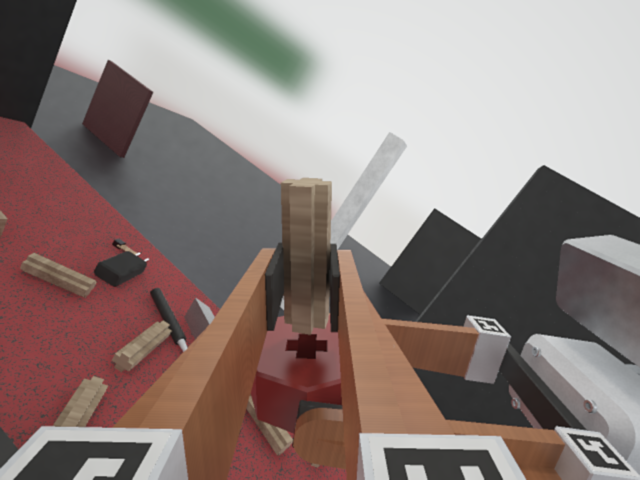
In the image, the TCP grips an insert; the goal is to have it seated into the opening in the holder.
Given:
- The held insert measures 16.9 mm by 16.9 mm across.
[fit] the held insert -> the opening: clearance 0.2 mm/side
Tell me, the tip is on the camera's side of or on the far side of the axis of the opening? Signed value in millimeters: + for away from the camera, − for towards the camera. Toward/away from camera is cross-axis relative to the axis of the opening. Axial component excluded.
1.0

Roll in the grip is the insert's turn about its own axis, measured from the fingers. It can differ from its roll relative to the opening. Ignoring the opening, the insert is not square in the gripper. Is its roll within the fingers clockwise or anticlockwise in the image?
Clockwise

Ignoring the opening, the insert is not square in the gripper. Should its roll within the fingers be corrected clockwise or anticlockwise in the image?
Anticlockwise

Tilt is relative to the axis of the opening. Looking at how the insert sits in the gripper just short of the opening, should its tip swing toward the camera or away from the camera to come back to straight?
Its tip should swing 3.2° toward the camera.

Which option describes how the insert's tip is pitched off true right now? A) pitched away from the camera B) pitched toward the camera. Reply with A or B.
A

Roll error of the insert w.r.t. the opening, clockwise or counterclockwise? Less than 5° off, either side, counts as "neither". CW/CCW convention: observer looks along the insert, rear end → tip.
Clockwise

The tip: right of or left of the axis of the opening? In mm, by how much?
0.1 mm left

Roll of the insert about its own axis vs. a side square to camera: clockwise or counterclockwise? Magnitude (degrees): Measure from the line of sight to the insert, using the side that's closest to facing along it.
14.6° clockwise
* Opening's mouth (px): (306, 345)
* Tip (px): (306, 320)
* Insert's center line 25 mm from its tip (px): (306, 265)
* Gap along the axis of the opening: 10.9 mm
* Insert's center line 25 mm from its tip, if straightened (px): (307, 264)
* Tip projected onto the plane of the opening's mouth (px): (306, 343)
